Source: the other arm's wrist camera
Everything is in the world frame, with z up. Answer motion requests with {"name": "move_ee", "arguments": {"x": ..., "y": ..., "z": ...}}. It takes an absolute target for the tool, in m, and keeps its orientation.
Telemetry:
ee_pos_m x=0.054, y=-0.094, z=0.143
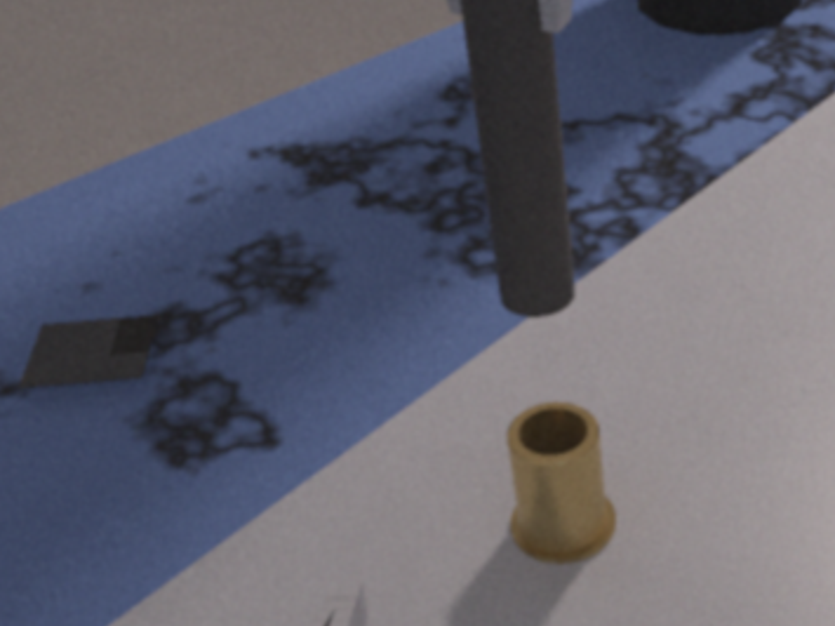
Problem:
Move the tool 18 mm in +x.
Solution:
{"name": "move_ee", "arguments": {"x": 0.072, "y": -0.094, "z": 0.143}}
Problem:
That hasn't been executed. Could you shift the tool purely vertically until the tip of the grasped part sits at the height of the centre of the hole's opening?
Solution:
{"name": "move_ee", "arguments": {"x": 0.054, "y": -0.094, "z": 0.108}}
